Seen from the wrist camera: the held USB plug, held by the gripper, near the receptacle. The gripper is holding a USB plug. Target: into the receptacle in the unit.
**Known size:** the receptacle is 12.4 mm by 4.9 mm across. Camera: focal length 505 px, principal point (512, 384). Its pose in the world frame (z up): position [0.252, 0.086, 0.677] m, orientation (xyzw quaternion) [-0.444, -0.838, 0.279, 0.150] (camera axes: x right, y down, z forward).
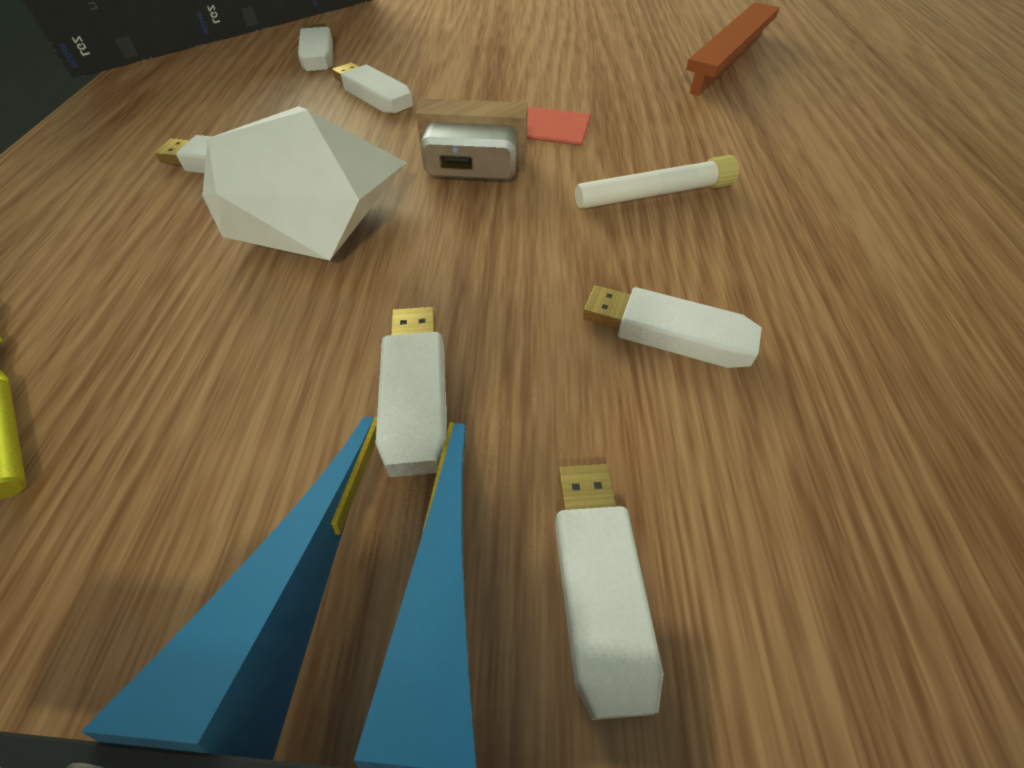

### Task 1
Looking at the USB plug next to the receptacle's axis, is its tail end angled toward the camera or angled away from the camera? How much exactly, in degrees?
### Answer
Toward, 4 degrees
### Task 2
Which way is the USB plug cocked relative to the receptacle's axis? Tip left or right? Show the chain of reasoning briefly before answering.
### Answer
Tip at (414, 313)
50 mm back along its center line: (412, 463)
If it were straight, that would be at (371, 464)
The difference has a component of 38.6 px right
At about 4.32 px/mm, that's 38.6 / 4.32 = 8.9 mm
Its tail end leans asin(8.9 / 50) = 10° that way, so its tip points left
=> Left
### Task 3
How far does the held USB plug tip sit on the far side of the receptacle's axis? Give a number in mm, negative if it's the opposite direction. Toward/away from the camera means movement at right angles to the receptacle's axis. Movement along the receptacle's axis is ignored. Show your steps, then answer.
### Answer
Tip at (414, 313), receptacle at (456, 162)
Gap along the axis ≈ 83.1 mm
Pushed straight in, it lands at (456, 162)
Its miss has a component of 0.3 px away from the camera
Scale that way ≈ 2.33 px/mm
Offset = 0.3 / 2.33 = 0.1 mm
=> 0.1
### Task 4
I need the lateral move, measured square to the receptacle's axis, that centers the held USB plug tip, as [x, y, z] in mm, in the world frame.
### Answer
[-0.1, 0.1, 0.1]
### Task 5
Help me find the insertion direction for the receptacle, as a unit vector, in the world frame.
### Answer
[-0.87, -0.49, 0.00]
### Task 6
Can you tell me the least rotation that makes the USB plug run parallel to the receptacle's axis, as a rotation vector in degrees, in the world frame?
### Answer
[0, 0, -11]
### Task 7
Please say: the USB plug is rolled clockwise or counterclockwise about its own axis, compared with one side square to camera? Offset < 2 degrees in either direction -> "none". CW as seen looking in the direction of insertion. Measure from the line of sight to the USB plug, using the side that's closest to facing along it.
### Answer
Counterclockwise
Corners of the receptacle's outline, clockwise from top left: (440, 155), (471, 157), (472, 169), (441, 167)
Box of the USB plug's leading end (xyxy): [392, 306, 435, 320]
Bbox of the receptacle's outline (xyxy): [440, 155, 472, 169]
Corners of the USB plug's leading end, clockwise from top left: (392, 309), (433, 306), (435, 317), (394, 320)
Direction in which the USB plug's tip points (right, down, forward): [-0.11, -0.79, 0.60]
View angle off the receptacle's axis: 31 degrees
